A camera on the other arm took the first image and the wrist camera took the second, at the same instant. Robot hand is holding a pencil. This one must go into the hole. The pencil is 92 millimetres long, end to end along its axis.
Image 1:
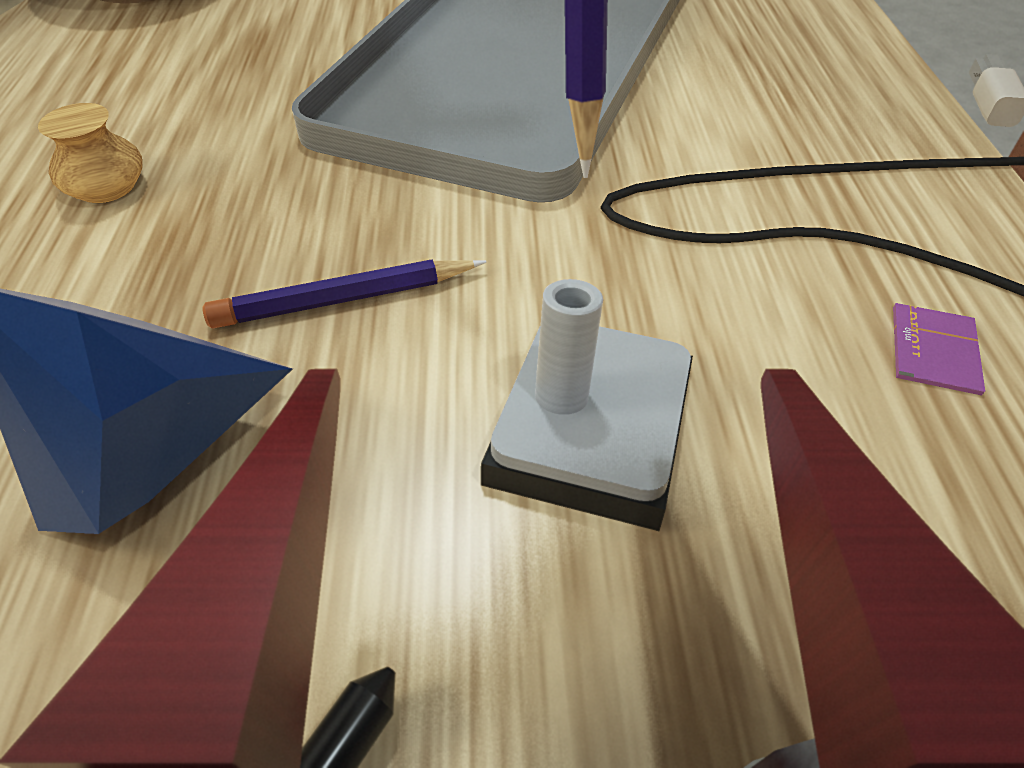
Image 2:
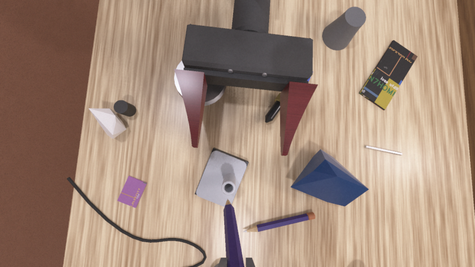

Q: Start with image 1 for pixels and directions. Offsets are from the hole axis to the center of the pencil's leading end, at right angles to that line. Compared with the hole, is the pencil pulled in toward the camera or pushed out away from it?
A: Pulled in
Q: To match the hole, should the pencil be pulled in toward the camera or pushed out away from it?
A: Pushed out
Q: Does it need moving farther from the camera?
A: Yes.
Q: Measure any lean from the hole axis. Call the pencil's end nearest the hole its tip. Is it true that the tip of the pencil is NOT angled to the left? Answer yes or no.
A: yes
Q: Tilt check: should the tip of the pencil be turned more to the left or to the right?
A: left
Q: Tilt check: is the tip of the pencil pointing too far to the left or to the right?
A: right
